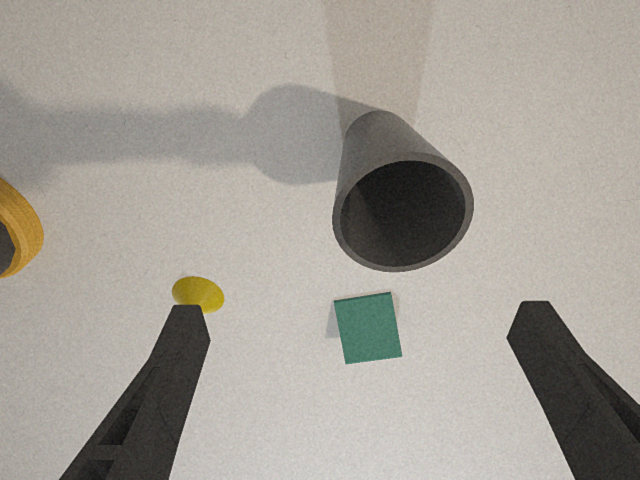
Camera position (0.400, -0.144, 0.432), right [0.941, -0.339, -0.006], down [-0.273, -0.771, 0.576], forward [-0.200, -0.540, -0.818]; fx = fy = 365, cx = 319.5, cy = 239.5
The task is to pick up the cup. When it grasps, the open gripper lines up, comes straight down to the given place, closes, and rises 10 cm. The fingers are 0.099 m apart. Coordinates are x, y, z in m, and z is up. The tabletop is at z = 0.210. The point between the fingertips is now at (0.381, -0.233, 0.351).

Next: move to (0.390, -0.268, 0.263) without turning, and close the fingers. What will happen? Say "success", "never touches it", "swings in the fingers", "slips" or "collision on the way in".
slips
